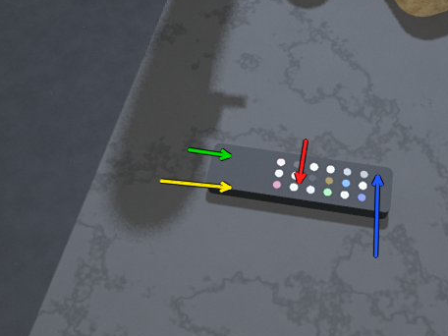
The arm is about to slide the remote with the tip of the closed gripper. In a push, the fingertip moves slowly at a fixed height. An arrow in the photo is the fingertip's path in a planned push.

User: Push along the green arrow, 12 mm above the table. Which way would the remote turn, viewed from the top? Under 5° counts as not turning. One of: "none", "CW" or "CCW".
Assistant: none
